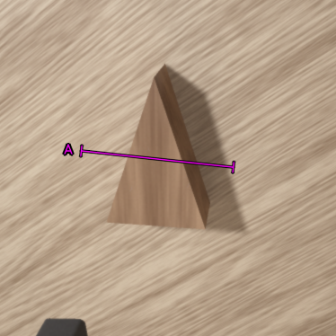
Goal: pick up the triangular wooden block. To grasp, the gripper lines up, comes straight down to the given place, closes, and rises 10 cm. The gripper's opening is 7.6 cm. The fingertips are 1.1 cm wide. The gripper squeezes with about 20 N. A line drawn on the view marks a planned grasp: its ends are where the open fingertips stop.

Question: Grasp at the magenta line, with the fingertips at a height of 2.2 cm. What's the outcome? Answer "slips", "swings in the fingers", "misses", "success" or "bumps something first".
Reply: success
